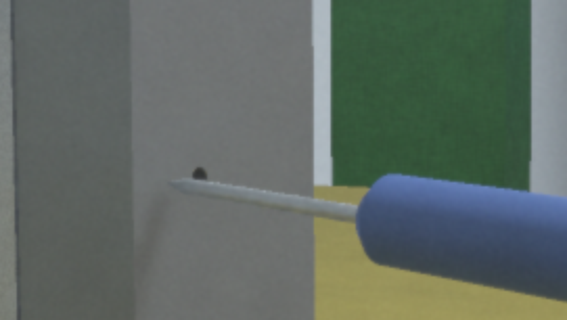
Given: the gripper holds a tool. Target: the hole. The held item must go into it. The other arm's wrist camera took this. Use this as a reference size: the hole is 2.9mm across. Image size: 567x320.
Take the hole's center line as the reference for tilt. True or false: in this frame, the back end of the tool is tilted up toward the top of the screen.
False

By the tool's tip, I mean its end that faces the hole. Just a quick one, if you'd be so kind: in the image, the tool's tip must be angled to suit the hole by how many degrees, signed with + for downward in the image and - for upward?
+2°

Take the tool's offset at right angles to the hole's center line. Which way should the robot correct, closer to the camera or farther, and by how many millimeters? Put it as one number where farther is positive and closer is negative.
+6.5 mm

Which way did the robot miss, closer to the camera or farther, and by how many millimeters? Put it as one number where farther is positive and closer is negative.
-6.5 mm

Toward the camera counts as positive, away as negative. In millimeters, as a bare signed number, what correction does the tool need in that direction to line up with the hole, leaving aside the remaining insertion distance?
-6.5

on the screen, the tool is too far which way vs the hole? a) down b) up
a
